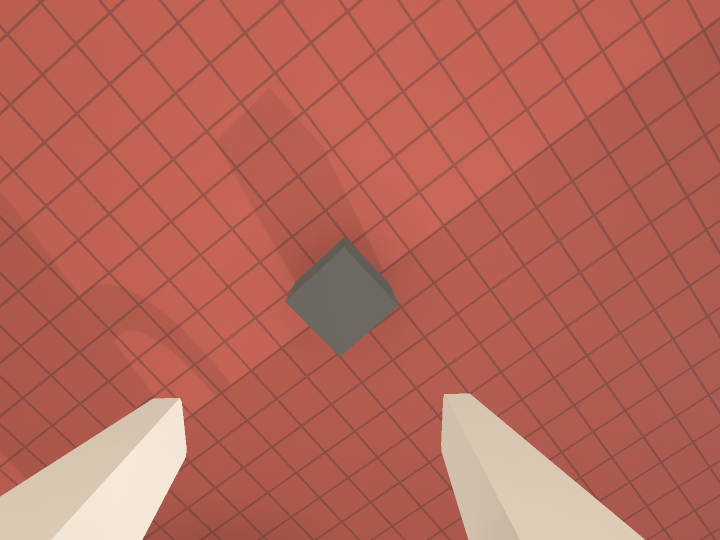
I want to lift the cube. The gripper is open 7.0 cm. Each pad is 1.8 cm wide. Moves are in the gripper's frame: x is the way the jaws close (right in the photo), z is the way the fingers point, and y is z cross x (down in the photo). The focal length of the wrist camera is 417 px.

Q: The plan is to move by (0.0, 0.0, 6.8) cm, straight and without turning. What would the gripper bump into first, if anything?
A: Nothing

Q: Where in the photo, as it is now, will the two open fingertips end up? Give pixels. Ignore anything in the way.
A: (245, 334) and (407, 332)

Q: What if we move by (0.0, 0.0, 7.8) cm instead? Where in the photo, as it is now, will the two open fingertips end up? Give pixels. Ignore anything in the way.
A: (250, 326) and (404, 324)

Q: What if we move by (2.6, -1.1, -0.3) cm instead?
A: (278, 393) and (545, 389)

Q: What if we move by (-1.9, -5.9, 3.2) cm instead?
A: (145, 198) and (368, 197)

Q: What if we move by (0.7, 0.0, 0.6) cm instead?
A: (216, 414) and (462, 410)
